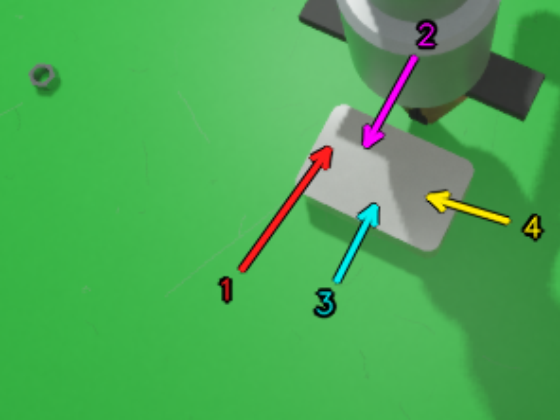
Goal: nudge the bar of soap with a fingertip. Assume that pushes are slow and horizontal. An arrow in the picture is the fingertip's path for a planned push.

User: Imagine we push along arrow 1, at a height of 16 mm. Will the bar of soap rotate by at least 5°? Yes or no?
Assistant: Yes
